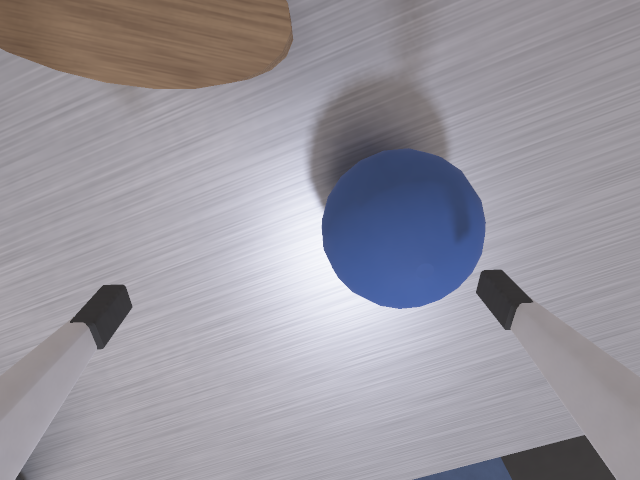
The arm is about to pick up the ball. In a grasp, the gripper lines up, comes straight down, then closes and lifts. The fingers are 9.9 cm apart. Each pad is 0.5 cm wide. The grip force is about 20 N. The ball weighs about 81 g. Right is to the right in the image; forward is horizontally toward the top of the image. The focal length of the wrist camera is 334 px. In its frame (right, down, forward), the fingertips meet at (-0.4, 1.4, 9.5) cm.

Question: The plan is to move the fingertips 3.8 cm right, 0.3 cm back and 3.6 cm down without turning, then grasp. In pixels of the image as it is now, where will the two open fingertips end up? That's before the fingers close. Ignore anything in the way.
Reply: (276, 242) and (527, 234)

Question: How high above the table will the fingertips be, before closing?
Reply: 4.0 cm

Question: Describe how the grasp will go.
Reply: It's held firmly, and lifts cleanly.
